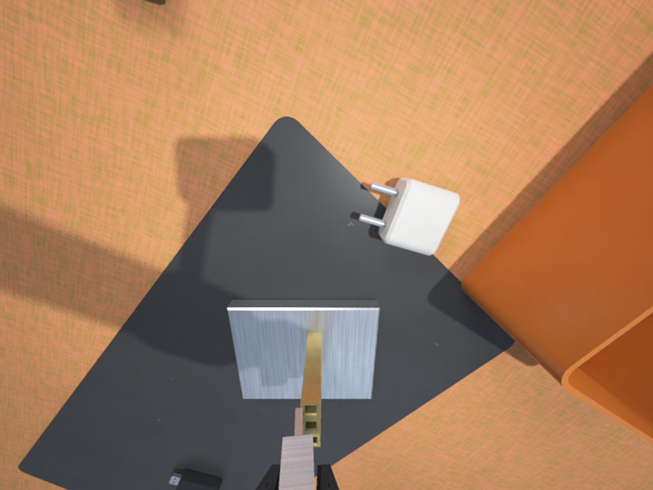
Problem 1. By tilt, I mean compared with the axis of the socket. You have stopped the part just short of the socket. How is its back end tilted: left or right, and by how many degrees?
Right, 5°
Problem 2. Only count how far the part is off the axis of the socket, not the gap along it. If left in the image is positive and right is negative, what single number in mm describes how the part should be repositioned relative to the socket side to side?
-5.6 mm
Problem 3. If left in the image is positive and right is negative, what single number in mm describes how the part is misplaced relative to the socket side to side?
+5.6 mm
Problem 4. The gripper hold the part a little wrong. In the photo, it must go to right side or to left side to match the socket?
Right side
